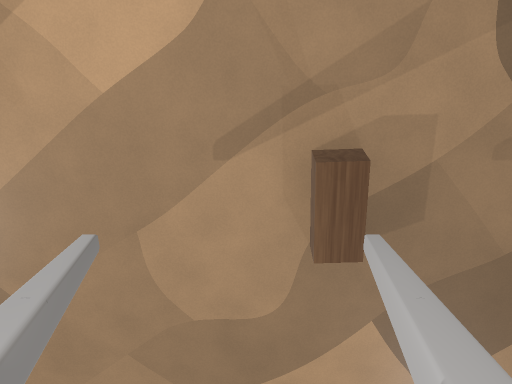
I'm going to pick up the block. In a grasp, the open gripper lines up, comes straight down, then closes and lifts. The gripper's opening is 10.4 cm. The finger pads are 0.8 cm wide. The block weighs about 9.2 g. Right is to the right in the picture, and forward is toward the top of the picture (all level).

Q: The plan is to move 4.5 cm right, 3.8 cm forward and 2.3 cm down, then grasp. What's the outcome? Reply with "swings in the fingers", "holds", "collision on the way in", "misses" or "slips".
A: misses

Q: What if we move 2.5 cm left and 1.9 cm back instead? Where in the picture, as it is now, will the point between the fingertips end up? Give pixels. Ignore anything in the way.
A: (172, 282)
